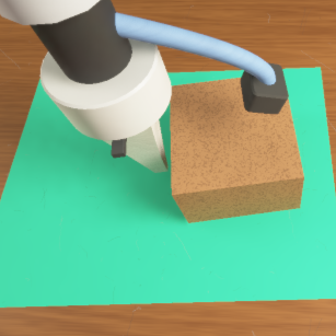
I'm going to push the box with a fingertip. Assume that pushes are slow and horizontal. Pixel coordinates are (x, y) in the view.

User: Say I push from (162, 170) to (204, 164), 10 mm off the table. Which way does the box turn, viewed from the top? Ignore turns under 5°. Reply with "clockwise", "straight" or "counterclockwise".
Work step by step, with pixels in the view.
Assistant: In the view, it goes mostly right.
The center of mass is at (235, 147). Projected to the push's height, it's at (238, 160).
The push's line passes through the center of mass.
Pushing right, through the center of mass, slides it with almost no turn.
Answer: straight
